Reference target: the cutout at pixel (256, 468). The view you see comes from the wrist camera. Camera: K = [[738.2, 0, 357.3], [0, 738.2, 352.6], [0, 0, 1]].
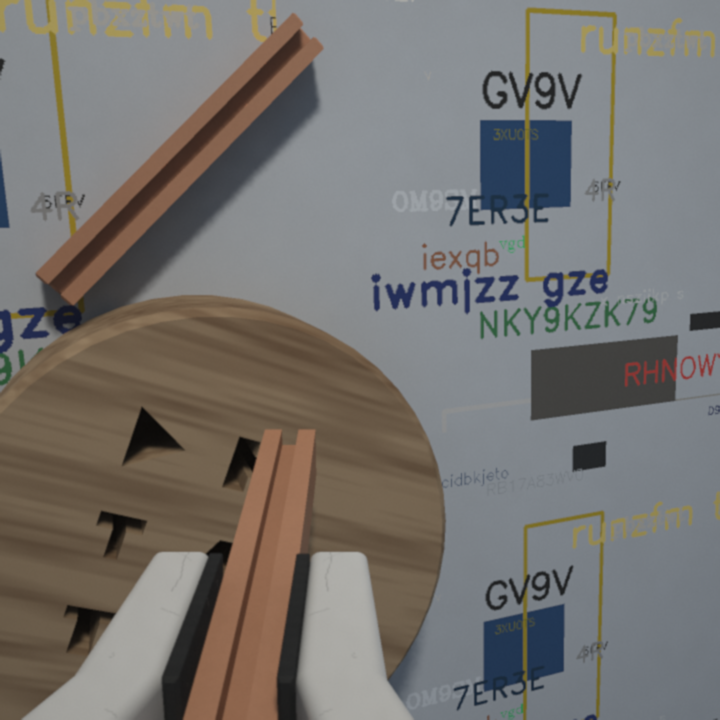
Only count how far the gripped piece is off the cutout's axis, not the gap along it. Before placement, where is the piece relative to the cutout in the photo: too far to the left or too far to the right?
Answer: It's too far to the right.

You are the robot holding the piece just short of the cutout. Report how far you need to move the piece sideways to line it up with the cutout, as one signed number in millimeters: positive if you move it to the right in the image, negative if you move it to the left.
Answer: -6.0 mm

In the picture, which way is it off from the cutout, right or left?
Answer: right

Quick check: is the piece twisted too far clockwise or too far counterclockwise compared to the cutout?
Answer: counterclockwise

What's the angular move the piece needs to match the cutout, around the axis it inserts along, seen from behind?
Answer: 22 degrees clockwise

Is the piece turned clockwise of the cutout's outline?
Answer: No.

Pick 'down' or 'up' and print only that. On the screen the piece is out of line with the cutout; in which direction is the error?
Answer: up

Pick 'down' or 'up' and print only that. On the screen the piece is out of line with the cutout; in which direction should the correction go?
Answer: down

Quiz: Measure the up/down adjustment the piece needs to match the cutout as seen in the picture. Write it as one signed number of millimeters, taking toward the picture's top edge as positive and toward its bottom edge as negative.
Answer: -6.4 mm

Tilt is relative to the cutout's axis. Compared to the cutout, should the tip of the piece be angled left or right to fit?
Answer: Left.

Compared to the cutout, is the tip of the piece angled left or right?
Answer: Right.

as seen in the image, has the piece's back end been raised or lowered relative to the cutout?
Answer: it's been lowered.
